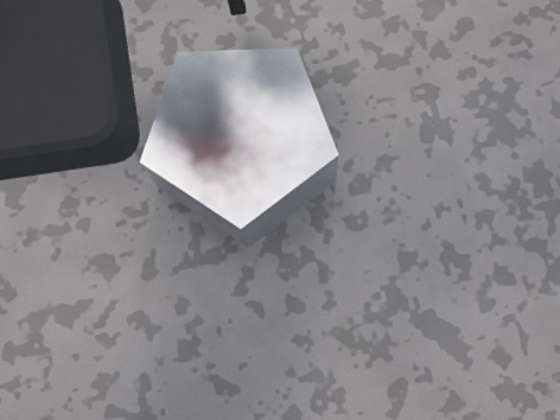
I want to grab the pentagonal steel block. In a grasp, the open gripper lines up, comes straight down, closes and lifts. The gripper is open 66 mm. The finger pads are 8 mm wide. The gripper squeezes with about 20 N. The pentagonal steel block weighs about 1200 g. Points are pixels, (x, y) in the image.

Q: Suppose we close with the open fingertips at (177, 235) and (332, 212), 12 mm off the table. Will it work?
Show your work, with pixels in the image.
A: Way in: clear.
The fingers overlap it by 26 mm from their tips.
They meet a corner or a slope.
That's too steep for friction to hold.
Answer: No
